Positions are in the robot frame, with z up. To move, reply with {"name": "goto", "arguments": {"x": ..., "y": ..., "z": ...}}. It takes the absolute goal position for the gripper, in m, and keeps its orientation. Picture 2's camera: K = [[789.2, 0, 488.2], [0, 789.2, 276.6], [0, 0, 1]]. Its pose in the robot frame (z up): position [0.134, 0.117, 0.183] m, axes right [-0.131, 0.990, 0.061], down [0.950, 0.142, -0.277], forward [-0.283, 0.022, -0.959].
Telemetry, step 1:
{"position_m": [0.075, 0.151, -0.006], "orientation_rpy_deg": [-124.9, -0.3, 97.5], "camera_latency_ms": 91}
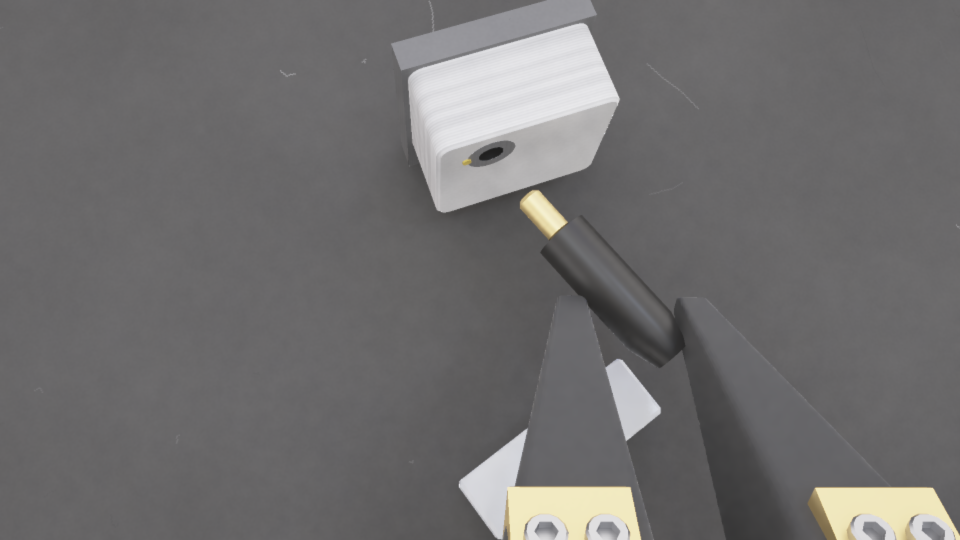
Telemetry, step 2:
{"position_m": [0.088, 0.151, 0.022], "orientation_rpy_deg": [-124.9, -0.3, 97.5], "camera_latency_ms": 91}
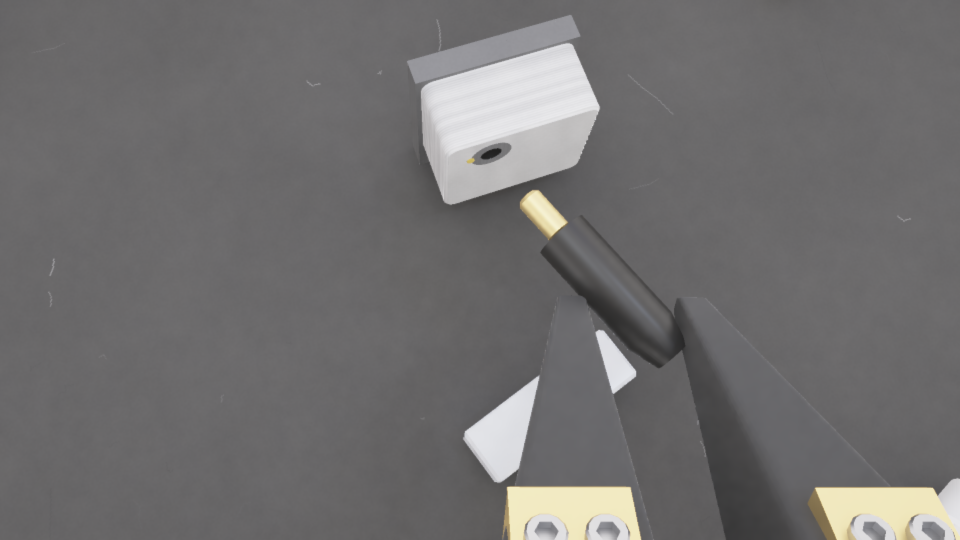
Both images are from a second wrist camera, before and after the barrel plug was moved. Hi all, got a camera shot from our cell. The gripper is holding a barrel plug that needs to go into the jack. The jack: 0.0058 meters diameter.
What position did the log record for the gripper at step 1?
[0.075, 0.151, -0.006]
